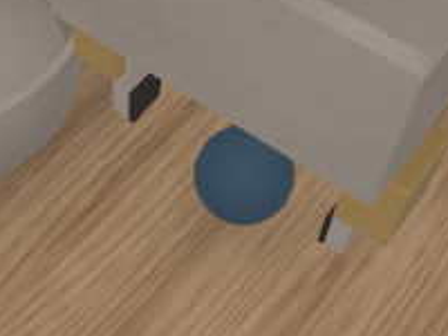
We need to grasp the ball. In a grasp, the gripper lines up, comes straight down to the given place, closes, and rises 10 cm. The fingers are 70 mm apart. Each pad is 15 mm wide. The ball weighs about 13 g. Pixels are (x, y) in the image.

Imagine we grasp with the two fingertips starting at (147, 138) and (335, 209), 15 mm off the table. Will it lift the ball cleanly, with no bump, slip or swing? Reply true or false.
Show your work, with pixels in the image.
Way in: clear.
The fingers overlap it by 20 mm from their tips.
Width at the pads: 34 mm
Once gripped, the pads press on it head-on.
Weight: about 13 g
Center of mass: (244, 174), 1 mm horizontally from the middle of where it's gripped
The pads can hold that.
Answer: true
